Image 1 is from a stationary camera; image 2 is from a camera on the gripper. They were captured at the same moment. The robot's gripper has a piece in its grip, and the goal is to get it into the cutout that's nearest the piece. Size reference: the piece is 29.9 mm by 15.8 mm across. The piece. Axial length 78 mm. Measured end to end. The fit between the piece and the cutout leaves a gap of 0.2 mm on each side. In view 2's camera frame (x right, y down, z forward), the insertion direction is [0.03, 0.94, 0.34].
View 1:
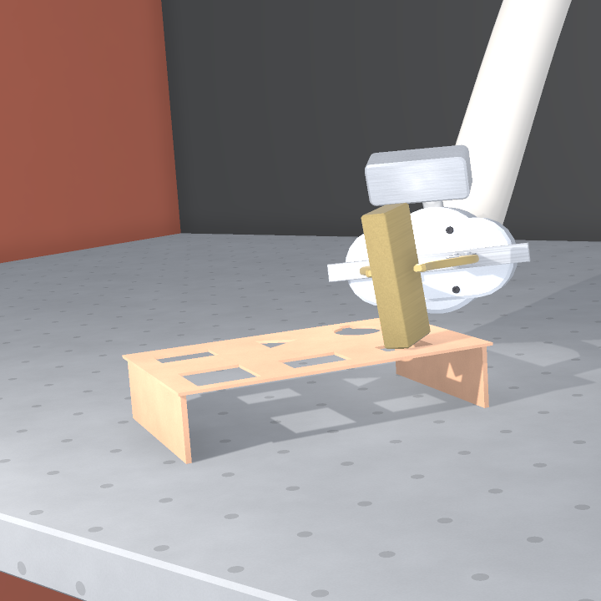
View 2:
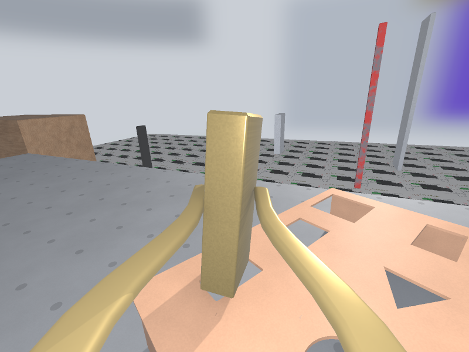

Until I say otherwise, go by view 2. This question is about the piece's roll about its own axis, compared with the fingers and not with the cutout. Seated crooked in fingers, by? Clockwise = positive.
+17°
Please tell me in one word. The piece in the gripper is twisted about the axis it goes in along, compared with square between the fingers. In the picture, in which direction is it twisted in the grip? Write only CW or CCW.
CW
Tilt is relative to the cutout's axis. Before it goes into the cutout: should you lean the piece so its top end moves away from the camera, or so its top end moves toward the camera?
toward
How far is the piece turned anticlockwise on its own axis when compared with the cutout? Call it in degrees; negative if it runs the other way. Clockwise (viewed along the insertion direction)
34
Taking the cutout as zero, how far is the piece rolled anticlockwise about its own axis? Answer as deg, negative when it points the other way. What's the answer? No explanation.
34
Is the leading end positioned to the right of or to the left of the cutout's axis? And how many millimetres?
left, 2 mm
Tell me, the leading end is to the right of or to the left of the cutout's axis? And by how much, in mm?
left, 2 mm
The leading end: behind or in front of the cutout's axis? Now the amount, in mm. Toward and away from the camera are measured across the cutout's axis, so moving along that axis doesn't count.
in front, 2 mm
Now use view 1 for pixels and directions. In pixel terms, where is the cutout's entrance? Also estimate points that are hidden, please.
[403, 345]
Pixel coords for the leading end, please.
[408, 341]
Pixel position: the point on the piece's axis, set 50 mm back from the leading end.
[393, 257]
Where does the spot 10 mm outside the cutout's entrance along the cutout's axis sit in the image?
[402, 328]
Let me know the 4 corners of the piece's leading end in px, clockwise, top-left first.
[386, 349], [408, 334], [429, 333], [408, 348]
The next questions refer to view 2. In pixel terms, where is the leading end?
[226, 274]
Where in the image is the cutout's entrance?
[231, 275]
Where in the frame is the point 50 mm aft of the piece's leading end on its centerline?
[233, 178]
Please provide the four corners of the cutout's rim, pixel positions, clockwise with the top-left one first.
[197, 280], [243, 254], [263, 269], [216, 301]
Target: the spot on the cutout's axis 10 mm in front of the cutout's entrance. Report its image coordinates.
[230, 259]
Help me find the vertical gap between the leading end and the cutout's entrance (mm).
2 mm
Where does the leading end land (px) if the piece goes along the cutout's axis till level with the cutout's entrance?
[227, 278]
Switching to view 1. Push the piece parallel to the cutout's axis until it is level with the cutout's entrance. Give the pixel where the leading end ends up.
[408, 345]
